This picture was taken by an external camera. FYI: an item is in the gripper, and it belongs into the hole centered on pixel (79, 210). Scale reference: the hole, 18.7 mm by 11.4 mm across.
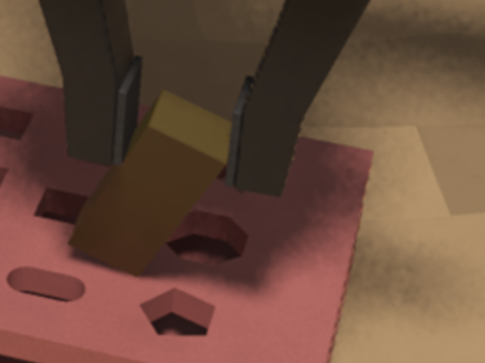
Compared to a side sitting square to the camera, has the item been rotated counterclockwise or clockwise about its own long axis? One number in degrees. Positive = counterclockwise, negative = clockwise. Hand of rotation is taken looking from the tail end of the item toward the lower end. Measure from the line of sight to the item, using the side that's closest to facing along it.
12

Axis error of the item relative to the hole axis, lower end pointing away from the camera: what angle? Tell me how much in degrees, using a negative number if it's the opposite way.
23

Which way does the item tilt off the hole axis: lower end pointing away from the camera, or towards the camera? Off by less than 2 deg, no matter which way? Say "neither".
away

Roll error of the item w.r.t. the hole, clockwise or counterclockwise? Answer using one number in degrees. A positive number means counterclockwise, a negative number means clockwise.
0

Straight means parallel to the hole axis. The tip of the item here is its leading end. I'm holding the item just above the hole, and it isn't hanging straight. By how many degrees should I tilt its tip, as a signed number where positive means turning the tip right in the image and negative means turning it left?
16°

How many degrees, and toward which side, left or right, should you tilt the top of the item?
16 degrees, left

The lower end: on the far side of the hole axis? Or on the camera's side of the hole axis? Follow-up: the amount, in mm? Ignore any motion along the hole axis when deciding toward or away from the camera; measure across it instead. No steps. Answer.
camera's side, 17 mm

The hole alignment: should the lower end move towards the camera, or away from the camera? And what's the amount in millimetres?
away, 17 mm
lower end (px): [108, 244]
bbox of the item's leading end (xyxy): [66, 209, 150, 278]
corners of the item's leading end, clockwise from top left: [80, 209], [150, 243], [136, 278], [66, 244]
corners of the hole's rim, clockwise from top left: [46, 187], [124, 204], [112, 233], [32, 215]
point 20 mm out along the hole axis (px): [84, 138]
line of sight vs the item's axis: 33 deg
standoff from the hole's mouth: 4 mm
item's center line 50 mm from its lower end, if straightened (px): [126, 52]
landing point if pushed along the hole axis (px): [107, 259]
